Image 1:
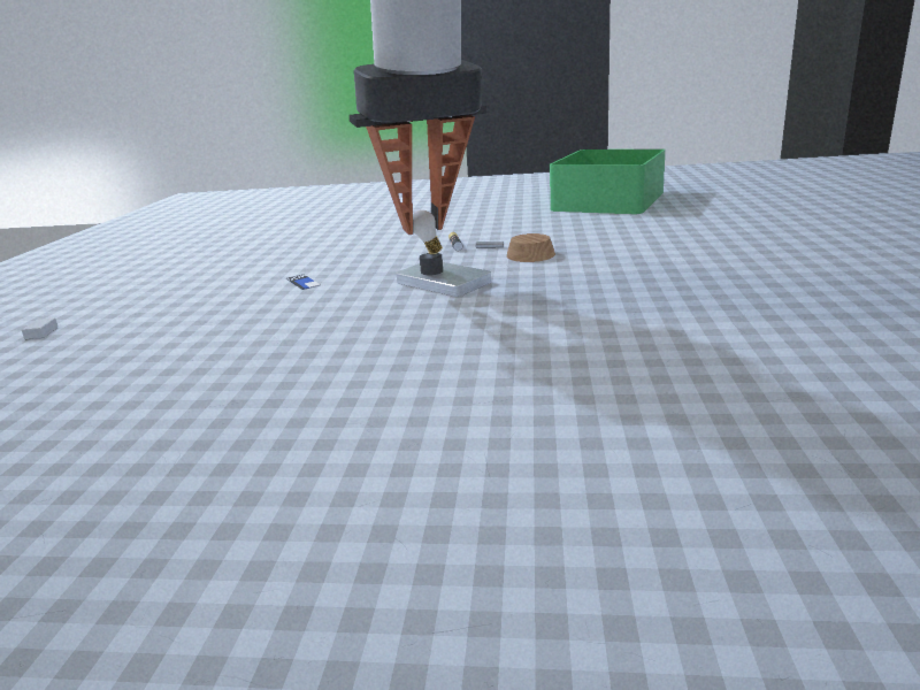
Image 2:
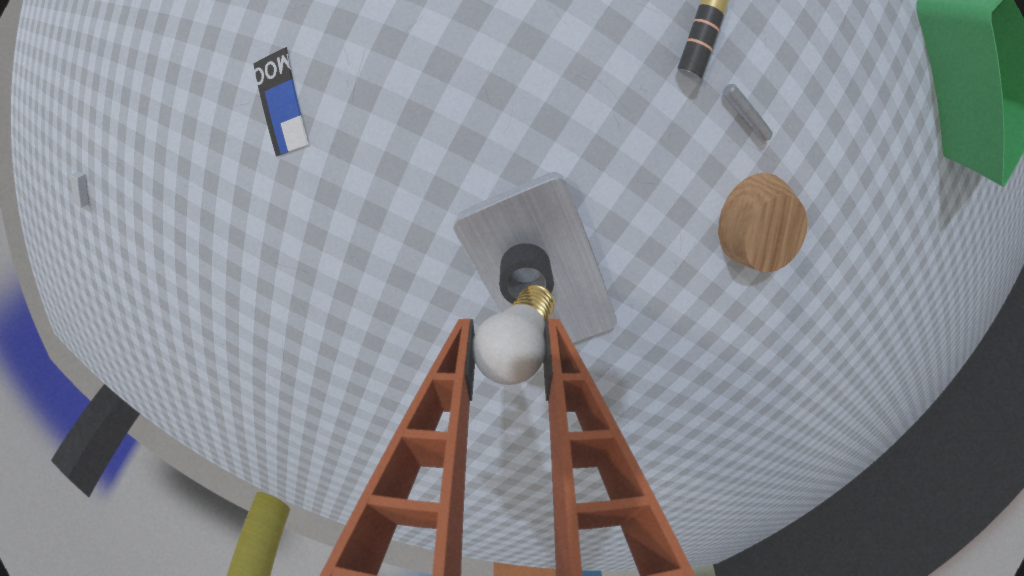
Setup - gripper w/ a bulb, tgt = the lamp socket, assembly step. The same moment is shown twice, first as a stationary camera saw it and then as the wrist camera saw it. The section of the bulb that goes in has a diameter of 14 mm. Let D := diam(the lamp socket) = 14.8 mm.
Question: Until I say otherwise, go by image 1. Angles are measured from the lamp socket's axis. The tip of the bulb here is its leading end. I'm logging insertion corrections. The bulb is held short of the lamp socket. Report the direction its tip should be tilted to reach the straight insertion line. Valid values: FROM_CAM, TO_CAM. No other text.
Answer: TO_CAM
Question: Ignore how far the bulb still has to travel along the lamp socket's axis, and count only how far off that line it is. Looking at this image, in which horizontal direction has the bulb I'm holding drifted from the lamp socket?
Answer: To the right.
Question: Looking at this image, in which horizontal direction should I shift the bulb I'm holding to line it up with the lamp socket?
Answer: To the left.
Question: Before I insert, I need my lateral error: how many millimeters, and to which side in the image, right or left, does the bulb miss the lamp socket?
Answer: 5.2 mm, right
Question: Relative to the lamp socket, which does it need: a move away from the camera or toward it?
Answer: away
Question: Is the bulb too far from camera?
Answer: No
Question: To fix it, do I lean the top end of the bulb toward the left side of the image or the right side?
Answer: Right side
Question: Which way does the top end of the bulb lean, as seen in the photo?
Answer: Left
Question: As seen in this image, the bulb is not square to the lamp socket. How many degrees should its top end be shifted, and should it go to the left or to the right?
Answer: 20.0 degrees, to the right
